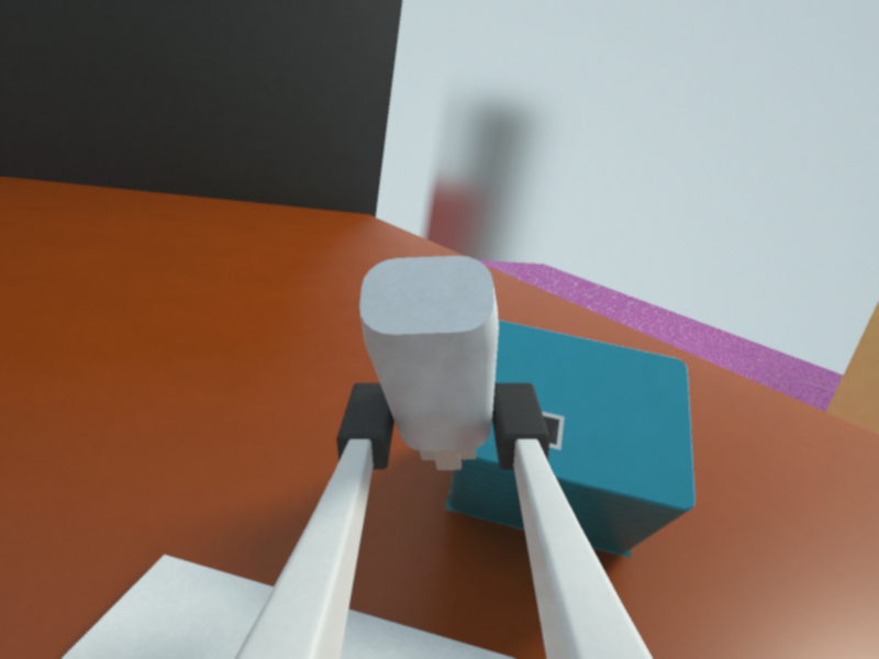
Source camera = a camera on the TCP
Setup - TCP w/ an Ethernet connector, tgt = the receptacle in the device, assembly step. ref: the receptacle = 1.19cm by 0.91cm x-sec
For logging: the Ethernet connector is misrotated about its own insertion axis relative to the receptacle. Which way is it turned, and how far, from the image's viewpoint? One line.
counterclockwise 14 degrees

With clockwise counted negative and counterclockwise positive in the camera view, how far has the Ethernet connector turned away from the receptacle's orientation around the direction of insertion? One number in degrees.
+14°

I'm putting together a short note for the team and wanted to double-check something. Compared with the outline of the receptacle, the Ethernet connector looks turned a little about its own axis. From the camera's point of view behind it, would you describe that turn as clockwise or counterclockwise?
Counterclockwise

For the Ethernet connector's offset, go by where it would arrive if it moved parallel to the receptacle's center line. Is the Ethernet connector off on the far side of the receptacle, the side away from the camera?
No

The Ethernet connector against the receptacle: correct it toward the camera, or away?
away

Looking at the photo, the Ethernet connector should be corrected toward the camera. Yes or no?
No

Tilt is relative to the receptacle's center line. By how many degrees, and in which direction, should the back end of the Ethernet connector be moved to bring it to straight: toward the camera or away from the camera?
6°, away from the camera

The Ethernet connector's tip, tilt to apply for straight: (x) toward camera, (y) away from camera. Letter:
x

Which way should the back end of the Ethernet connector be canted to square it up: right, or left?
It should be canted right.

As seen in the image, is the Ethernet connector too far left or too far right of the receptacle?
Too far left

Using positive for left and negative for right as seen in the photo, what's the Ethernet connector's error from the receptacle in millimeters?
+17.6 mm
